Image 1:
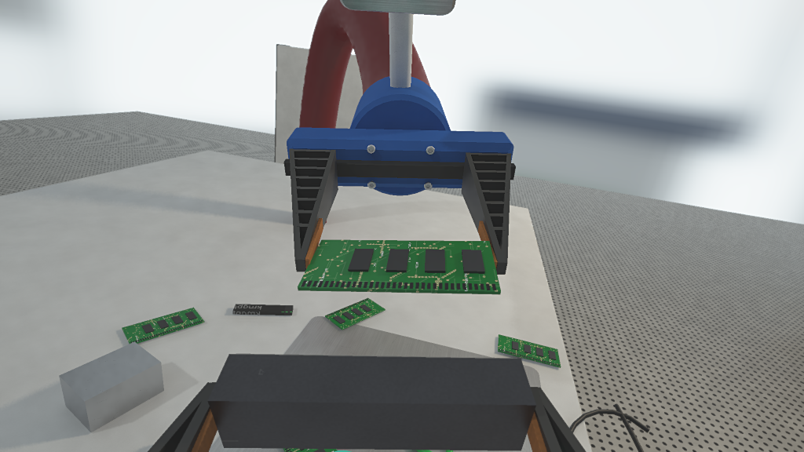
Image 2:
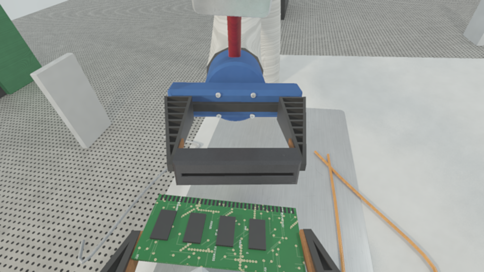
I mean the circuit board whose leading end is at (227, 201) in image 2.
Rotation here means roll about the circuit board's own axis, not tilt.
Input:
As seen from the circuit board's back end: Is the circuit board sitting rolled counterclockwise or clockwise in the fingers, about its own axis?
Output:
clockwise
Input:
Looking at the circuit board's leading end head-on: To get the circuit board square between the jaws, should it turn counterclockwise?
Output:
no
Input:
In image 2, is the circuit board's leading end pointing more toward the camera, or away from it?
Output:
away
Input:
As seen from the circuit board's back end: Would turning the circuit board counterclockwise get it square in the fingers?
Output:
yes
